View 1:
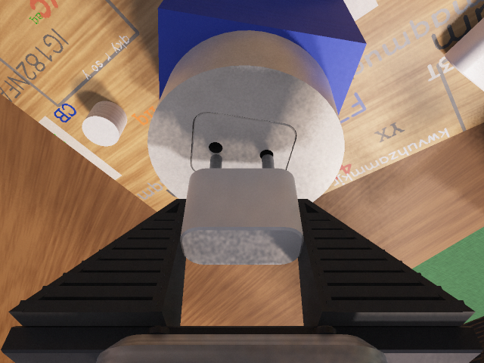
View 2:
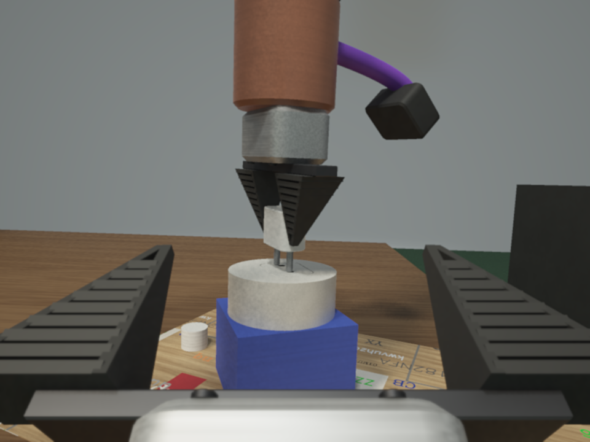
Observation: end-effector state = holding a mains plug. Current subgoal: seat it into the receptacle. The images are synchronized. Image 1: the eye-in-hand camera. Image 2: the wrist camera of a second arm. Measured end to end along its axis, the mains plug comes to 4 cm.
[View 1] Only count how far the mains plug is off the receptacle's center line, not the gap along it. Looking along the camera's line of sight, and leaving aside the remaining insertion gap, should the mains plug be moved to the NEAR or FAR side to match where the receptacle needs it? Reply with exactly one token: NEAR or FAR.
NEAR
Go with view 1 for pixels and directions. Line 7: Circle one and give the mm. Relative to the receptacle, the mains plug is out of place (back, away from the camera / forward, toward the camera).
Back, away from the camera, 2.5 mm
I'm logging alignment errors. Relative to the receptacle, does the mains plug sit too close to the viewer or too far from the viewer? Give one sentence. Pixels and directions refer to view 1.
It sits too far from the viewer.
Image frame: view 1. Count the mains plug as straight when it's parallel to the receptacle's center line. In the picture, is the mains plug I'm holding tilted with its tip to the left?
Yes
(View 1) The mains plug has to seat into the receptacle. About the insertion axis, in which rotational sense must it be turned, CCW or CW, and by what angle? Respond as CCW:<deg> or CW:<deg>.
CW:8
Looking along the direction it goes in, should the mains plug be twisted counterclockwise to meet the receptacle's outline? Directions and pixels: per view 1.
No.
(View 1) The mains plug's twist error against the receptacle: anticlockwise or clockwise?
The twist error is anticlockwise.
